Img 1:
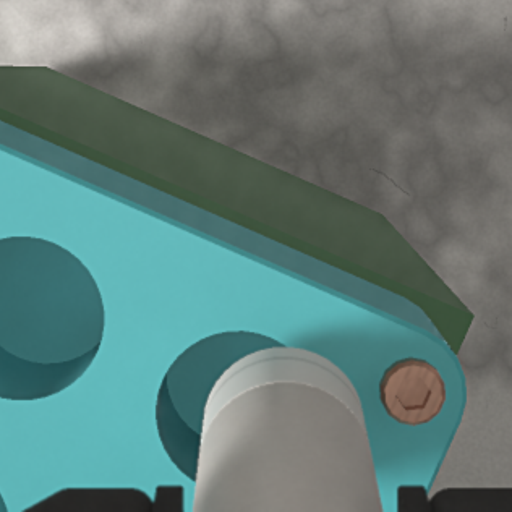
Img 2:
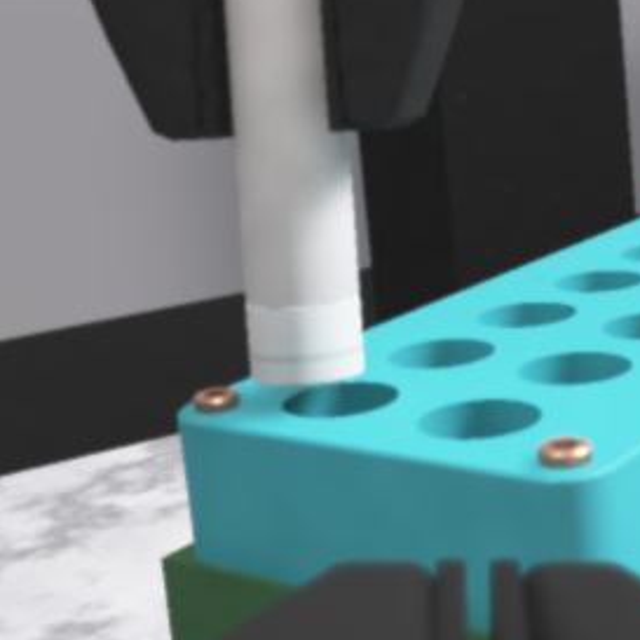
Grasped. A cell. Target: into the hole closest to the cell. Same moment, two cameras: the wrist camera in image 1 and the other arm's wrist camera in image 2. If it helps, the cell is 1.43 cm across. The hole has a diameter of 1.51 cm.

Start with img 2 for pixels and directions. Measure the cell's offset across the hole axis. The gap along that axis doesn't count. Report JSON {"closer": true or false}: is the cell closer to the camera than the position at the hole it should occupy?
{"closer": false}

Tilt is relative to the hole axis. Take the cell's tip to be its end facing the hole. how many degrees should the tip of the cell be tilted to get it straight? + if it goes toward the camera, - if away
-5°

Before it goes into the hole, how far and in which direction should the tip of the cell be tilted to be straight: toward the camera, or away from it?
5° away from the camera

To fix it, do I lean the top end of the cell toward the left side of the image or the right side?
Left side

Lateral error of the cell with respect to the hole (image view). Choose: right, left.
Left
